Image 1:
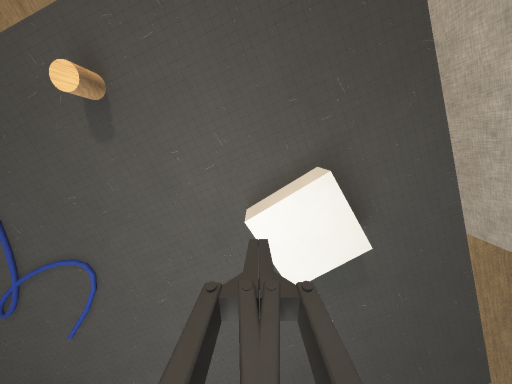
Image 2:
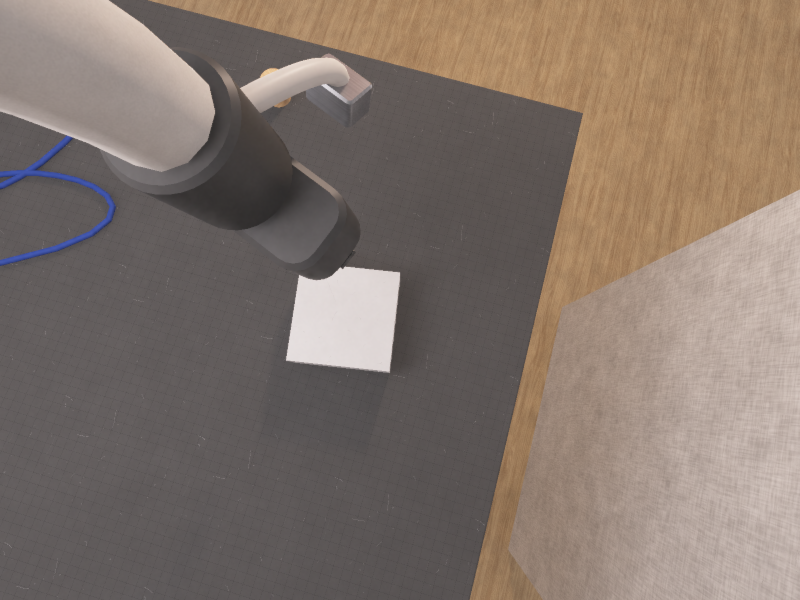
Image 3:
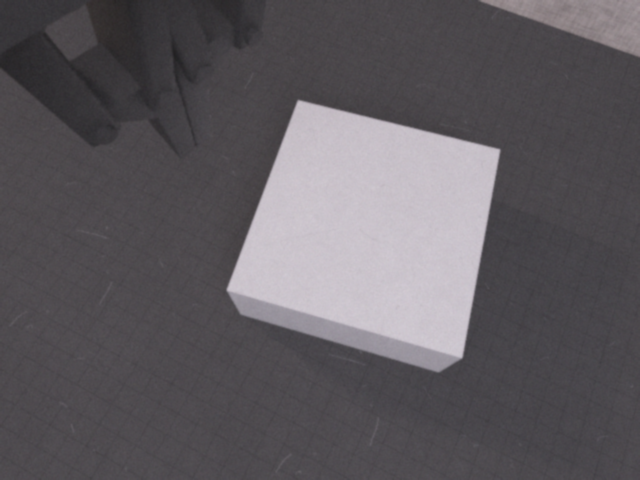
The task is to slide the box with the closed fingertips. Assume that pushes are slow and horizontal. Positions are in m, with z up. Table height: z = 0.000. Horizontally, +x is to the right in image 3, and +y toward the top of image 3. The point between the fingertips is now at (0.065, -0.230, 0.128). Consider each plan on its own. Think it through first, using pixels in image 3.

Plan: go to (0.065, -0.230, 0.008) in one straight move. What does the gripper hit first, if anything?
Path of the gripper's tip: (181, 130) to (239, 265)
Height above the table: 0.128 m to 0.008 m
After 0.084 m, a finger hits the box at (243, 247).
Answer: The box

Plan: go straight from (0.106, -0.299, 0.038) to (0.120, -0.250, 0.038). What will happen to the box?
Center of mass: (367, 234)
Path: (320, 401) to (352, 286)
The line of the push goes through the center of mass.
That leaves almost no lever to turn it.
Answer: It slides along with almost no turn.
